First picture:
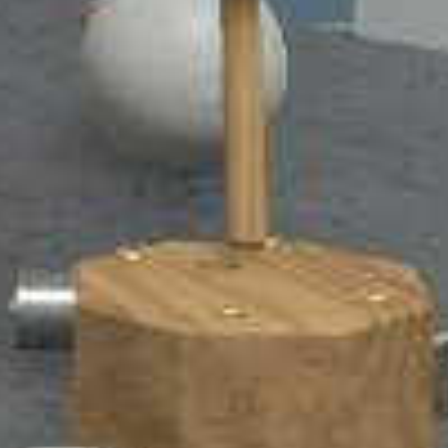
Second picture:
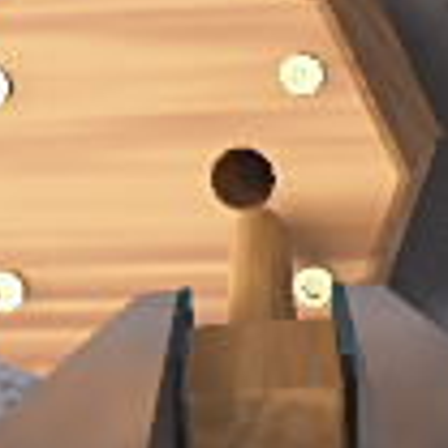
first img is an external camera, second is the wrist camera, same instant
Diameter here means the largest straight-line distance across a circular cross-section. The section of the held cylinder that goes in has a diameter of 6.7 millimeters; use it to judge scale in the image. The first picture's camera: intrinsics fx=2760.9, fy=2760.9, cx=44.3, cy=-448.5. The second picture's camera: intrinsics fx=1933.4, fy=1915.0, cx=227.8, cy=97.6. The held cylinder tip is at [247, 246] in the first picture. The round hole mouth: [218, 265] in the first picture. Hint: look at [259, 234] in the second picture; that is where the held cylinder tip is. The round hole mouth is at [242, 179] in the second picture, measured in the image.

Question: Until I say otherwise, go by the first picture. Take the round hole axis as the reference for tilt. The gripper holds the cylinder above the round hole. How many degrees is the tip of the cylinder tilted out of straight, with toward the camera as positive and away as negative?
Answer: +12°

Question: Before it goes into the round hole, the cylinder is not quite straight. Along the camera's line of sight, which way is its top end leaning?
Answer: Away from the camera

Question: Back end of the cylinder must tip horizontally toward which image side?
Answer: Right

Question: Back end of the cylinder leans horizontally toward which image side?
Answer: Left

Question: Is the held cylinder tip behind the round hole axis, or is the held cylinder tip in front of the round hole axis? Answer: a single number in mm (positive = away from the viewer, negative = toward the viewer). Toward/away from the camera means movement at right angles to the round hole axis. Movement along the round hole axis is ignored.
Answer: 4.5

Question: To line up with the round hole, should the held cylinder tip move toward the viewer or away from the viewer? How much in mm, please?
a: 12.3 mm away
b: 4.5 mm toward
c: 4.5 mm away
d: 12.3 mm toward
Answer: b
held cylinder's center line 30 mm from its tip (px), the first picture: [241, 58]
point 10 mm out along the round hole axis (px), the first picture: [218, 202]
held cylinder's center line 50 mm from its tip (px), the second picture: [264, 372]
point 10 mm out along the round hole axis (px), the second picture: [224, 194]
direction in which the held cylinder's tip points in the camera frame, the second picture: [0.01, -0.18, 0.98]
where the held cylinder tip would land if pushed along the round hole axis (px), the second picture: [263, 230]
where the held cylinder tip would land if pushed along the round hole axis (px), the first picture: [246, 259]

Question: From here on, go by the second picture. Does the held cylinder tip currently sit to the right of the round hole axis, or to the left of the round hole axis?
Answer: right

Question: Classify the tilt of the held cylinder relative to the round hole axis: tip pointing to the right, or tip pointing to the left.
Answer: left

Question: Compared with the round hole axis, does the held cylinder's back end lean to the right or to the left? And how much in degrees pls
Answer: right, 12 degrees
